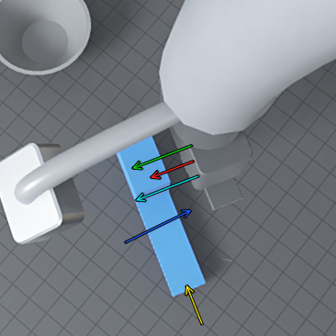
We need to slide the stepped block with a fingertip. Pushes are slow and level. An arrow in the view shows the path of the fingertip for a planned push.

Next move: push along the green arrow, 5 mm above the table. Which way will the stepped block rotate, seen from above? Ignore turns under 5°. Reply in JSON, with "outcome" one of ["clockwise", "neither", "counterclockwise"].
{"outcome": "counterclockwise"}
